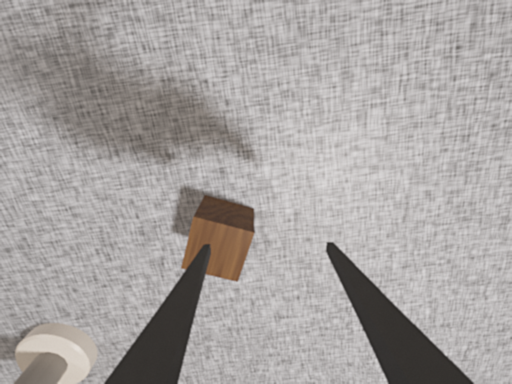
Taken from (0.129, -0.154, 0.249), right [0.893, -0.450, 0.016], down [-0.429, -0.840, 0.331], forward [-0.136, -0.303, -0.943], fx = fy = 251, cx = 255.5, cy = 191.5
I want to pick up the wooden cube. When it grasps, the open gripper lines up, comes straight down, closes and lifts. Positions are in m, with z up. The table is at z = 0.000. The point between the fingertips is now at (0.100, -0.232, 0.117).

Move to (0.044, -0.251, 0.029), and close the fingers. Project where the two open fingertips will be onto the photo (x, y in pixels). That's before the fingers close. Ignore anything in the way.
(184, 237) and (255, 236)

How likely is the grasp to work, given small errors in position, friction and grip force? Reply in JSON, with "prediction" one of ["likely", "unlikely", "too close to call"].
{"prediction": "likely"}
